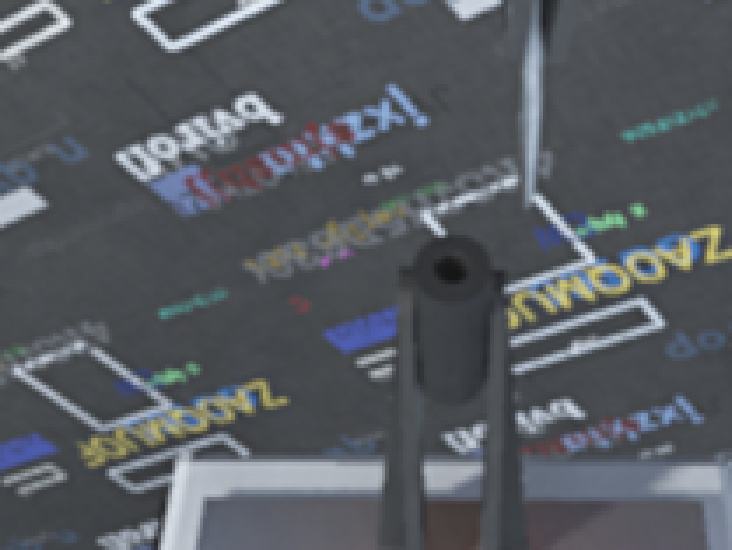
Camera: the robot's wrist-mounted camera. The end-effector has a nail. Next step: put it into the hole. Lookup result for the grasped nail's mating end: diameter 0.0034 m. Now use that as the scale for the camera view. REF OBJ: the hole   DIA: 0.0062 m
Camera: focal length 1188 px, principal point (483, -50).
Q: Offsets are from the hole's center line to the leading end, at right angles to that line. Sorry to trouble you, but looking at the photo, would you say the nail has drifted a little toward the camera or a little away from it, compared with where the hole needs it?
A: away
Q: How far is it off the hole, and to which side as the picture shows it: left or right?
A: 13.2 mm to the right
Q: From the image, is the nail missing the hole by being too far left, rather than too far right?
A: No
